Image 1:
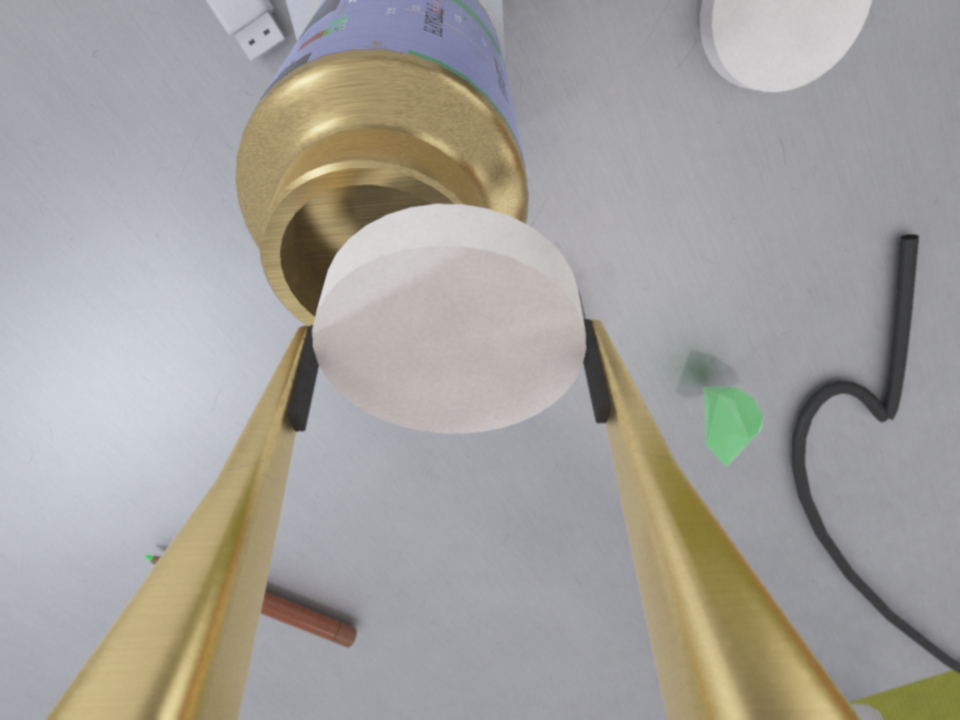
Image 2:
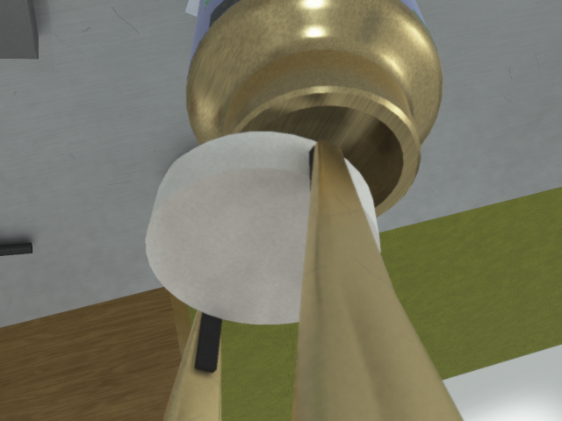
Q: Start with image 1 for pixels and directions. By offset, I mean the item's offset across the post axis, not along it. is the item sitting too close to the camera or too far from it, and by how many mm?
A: too far from the camera, 4.8 mm
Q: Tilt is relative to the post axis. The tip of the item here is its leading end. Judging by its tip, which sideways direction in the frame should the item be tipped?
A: Left
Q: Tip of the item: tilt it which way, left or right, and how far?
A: 2° to the left
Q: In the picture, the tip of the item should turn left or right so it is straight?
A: left
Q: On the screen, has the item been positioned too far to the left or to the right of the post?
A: It has been positioned too far to the right.
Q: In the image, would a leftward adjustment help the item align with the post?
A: Yes
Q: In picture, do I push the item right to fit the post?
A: No
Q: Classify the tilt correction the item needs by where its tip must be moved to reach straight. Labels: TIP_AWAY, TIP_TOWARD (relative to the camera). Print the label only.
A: TIP_AWAY
